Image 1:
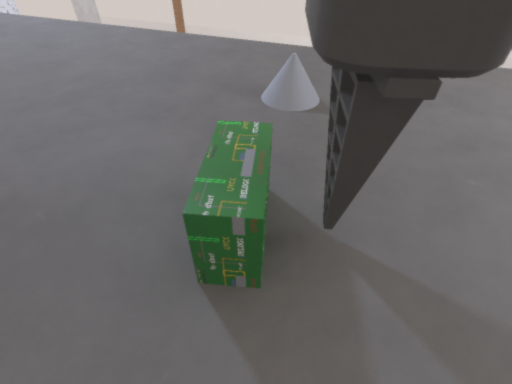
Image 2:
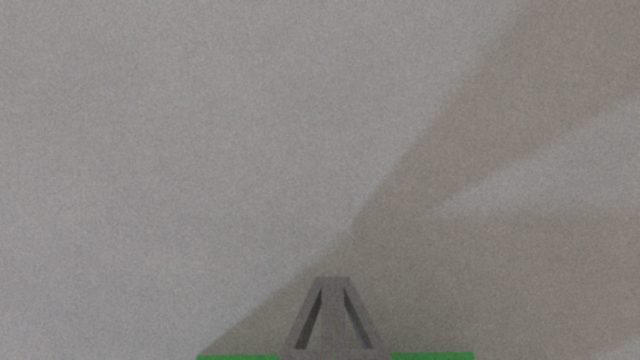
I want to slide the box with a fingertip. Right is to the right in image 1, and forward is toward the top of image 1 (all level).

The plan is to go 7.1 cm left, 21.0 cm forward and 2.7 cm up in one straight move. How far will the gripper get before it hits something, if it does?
All the way
